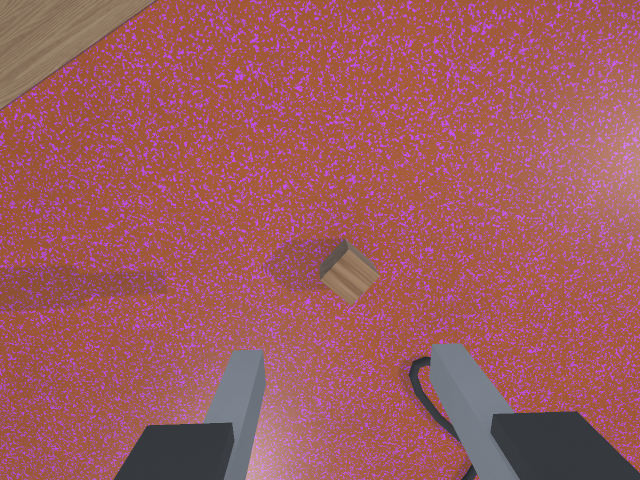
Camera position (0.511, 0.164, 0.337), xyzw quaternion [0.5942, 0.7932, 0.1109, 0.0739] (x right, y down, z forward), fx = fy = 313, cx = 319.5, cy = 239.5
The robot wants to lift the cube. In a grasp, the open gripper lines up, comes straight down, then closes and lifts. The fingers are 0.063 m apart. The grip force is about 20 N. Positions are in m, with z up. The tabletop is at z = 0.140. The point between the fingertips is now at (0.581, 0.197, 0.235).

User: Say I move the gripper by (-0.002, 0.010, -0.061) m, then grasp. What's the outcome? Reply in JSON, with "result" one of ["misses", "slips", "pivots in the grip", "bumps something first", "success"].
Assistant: {"result": "misses"}

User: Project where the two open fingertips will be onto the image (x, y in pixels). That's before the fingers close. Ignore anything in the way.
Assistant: (298, 296) and (409, 293)

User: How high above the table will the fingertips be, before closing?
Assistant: 0.034 m

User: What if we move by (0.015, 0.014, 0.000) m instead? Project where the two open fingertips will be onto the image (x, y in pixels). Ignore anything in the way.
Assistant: (290, 406) and (449, 401)

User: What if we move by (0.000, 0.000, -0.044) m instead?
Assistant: (278, 310) and (399, 306)

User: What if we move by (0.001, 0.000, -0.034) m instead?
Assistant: (275, 321) and (405, 317)

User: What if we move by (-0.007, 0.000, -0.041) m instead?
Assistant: (280, 301) and (406, 297)
